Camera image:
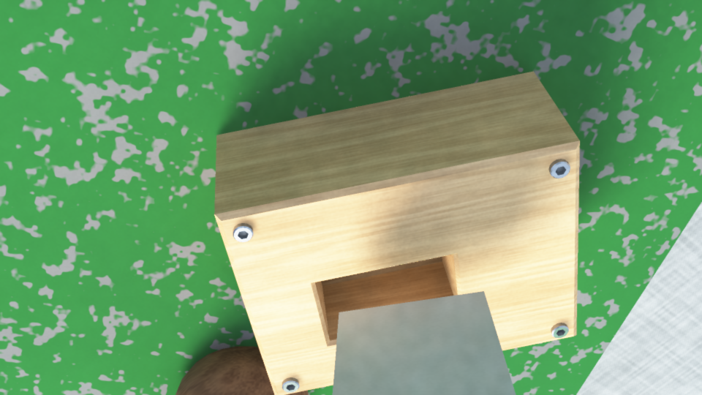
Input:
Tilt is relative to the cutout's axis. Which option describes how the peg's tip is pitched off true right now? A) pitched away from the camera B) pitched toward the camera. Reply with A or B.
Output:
A

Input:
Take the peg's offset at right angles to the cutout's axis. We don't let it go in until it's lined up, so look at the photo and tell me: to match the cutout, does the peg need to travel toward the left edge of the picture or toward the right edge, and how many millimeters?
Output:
Toward the left edge, 4.4 mm

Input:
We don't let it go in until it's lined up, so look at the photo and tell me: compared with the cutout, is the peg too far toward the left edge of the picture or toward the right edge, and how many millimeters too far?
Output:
Toward the right edge, 4.4 mm

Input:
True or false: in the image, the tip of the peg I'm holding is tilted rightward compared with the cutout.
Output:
True

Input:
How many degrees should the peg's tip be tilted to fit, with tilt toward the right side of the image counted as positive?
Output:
-4°
